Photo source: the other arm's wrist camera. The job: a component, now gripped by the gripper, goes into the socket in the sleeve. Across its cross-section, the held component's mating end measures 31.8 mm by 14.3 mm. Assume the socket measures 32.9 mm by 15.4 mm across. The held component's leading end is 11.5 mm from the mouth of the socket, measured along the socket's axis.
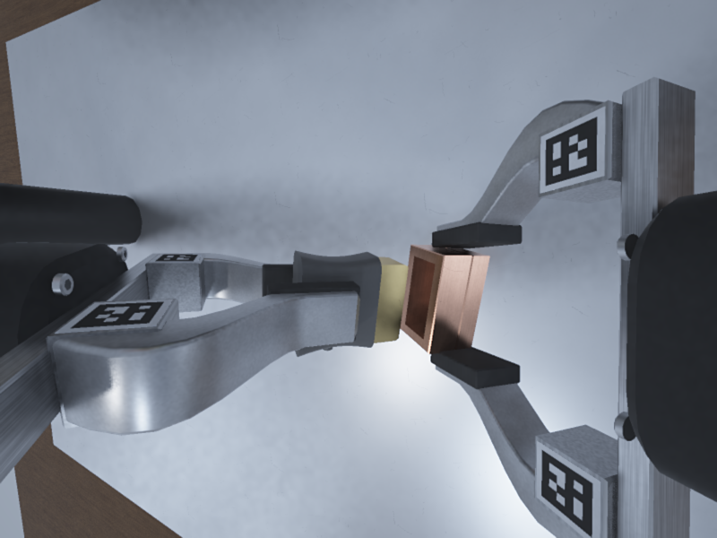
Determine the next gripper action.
It's lined up and straight, so push it straight in.
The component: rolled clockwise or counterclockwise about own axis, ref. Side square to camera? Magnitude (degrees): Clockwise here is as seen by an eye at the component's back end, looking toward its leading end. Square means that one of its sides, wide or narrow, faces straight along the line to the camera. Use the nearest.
Clockwise, 21.5°
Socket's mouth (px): (418,296)
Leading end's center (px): (395,297)
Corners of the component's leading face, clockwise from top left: (391,259), (408,266), (398,338), (384,324)
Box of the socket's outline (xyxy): [404, 256, 435, 339]
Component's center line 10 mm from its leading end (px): (373,299)
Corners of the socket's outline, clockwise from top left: (414,256), (435,264), (423,339), (404,324)
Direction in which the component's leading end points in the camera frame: [0.93, -0.01, 0.37]
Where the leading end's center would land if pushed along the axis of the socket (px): (418,296)
